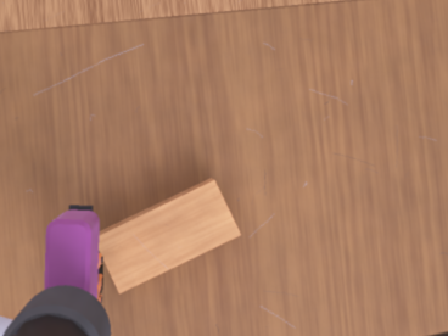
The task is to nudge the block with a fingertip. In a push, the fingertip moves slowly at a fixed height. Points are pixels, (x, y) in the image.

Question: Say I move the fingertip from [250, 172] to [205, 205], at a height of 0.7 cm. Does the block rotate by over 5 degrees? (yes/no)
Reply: no
